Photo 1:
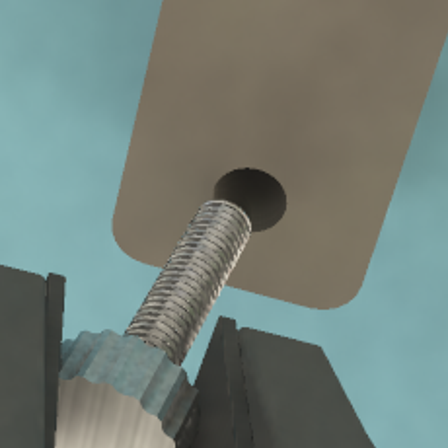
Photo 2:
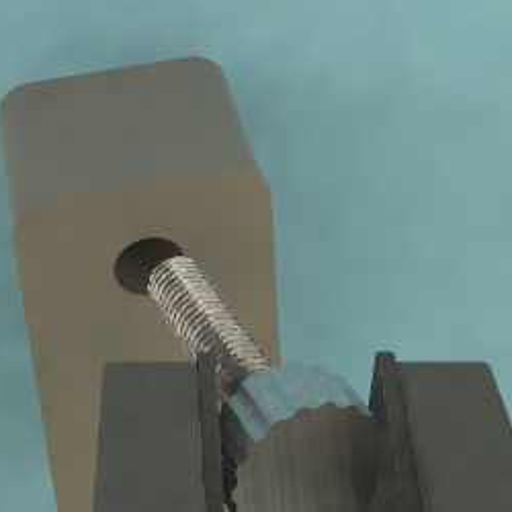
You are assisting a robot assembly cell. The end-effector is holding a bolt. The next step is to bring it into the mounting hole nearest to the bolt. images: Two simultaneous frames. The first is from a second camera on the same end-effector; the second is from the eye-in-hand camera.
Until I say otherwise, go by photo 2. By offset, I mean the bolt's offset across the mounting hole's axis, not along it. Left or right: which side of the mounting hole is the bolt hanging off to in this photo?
right
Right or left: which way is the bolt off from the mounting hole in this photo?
It's off to the right.
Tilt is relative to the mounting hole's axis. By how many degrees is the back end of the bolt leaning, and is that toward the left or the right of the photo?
11.8°, toward the right.
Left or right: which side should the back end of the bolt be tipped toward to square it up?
Left
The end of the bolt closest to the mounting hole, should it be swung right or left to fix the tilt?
It should be swung right.
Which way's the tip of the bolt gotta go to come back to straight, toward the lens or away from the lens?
Toward
